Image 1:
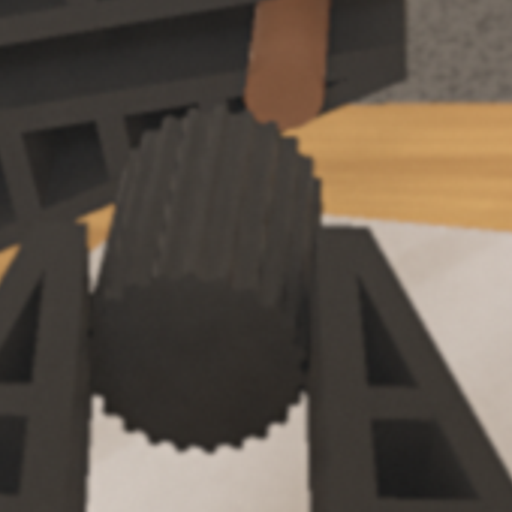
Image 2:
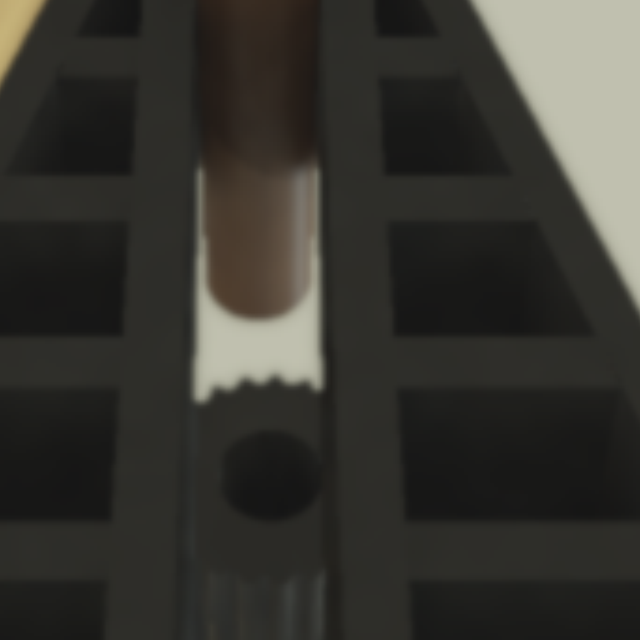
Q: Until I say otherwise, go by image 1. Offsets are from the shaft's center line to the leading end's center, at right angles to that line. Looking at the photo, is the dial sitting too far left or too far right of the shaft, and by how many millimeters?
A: Too far left, 4 mm
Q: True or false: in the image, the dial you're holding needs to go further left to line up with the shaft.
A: False
